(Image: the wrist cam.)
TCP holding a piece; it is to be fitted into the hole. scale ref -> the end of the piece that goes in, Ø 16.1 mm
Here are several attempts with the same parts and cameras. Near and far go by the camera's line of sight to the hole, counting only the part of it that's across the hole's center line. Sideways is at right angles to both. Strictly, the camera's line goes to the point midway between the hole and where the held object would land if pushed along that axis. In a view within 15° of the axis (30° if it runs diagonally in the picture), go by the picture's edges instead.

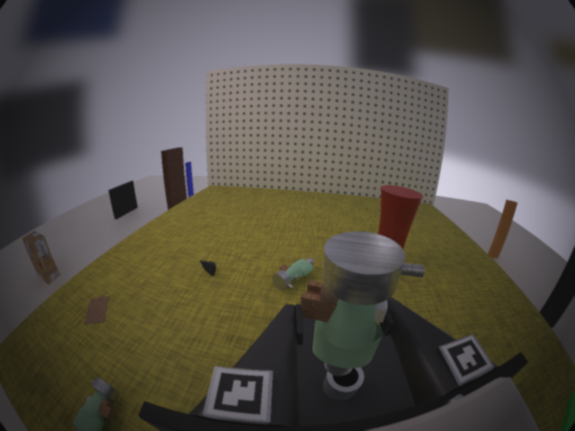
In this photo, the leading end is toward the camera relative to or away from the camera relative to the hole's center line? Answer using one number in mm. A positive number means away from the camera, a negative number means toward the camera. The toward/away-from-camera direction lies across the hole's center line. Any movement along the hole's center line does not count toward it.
-9.4
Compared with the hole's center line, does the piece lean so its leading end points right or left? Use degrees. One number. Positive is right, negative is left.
3
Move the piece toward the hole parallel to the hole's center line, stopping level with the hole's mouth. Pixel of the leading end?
[330, 382]
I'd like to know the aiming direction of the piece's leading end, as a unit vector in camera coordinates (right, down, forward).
[0.02, 0.93, 0.37]
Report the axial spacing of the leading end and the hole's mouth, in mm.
23.7

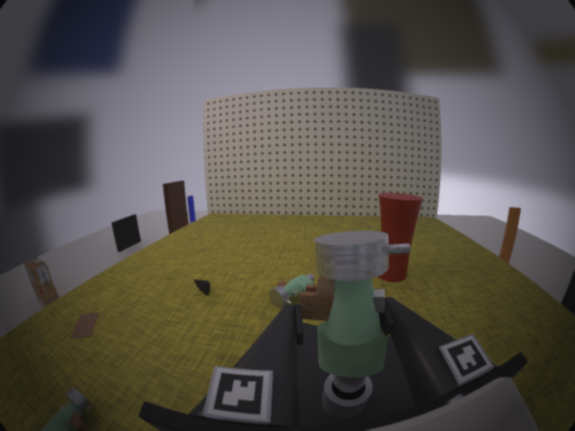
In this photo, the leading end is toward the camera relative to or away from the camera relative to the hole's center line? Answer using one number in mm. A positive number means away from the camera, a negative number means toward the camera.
0.4
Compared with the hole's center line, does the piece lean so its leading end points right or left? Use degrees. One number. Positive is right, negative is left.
8
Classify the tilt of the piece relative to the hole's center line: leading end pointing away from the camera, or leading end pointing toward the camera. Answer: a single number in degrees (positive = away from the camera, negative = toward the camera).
-8
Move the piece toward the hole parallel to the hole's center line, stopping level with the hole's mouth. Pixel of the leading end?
[348, 385]
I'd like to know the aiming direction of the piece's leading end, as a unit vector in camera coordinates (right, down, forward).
[0.09, 0.99, 0.05]
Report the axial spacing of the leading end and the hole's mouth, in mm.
1.4

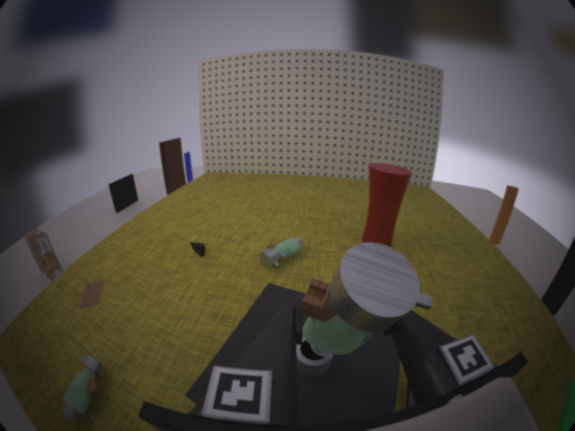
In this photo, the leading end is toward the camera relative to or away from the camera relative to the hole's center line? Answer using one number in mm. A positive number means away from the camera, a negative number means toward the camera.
-0.7
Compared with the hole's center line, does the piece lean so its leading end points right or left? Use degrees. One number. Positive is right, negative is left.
-10
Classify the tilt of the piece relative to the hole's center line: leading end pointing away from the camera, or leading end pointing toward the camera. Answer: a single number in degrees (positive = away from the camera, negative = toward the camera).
14
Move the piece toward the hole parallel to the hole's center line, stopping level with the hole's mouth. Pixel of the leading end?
[321, 350]
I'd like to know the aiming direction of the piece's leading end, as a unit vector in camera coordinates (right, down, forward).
[-0.11, 0.74, 0.66]
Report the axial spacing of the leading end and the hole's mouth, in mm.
7.6

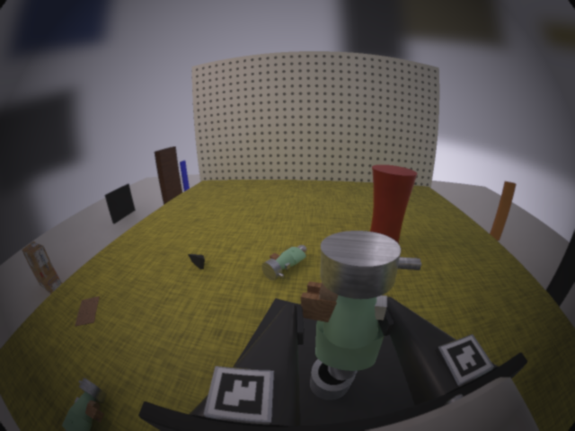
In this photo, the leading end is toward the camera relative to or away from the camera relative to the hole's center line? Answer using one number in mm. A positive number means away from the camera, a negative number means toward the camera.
0.0
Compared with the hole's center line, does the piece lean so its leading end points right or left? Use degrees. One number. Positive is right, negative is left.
5
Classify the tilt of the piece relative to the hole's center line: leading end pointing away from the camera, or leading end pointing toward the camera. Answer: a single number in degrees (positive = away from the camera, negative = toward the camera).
-6
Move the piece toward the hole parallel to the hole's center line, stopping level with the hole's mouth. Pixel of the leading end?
[341, 373]
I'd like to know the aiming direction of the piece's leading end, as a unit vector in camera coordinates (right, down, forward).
[0.05, 0.95, 0.30]
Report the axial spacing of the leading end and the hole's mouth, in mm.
4.1
